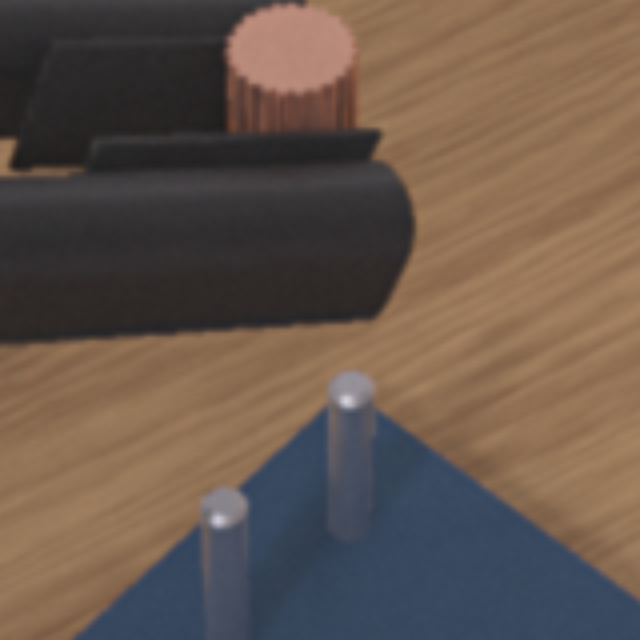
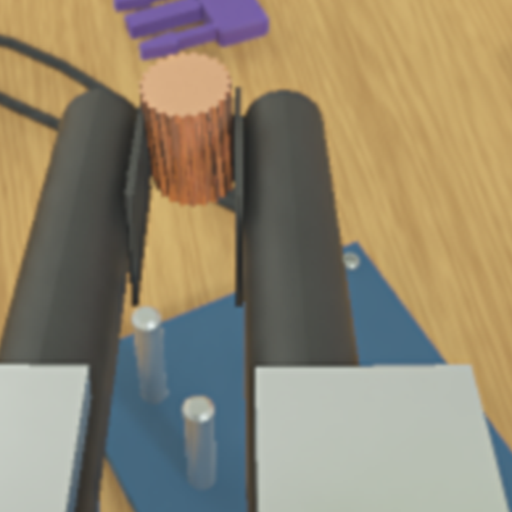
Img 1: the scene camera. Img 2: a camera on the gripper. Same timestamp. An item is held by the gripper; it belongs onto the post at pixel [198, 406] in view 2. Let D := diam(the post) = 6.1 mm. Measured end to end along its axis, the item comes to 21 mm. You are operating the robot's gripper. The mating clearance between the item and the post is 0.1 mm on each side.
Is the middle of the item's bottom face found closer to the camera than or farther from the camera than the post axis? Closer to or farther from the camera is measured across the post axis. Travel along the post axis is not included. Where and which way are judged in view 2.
Farther

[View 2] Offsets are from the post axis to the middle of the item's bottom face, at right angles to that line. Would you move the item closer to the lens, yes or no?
Yes

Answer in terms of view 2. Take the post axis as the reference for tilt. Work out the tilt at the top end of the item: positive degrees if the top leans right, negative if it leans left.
-3.0°

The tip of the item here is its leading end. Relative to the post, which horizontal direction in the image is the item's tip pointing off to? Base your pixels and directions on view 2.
Right

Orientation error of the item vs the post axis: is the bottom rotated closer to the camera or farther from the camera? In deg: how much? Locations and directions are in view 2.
0.4° closer

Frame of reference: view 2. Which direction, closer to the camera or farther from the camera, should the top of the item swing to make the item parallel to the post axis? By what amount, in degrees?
0.4° closer

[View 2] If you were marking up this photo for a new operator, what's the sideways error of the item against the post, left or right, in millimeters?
Right, 1.2 mm

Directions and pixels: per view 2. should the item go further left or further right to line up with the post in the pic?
further left
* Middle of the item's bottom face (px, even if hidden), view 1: (295, 181)
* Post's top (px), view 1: (223, 501)
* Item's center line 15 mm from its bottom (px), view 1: (292, 88)
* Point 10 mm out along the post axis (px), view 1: (221, 457)
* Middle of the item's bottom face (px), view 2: (195, 174)
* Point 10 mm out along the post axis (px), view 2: (197, 381)
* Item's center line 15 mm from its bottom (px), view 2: (188, 112)
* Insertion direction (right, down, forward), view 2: [0.00, 0.70, 0.71]
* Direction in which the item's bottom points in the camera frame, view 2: [0.05, 0.70, 0.71]
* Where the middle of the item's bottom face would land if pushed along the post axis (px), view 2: (202, 365)
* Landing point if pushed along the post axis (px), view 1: (296, 483)

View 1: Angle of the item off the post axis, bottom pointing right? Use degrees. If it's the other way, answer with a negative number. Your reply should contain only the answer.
0.8

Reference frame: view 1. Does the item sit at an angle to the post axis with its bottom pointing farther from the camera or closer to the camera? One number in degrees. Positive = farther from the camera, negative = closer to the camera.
-3.0

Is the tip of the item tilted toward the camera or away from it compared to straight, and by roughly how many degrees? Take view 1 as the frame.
Toward the camera, 3.0°
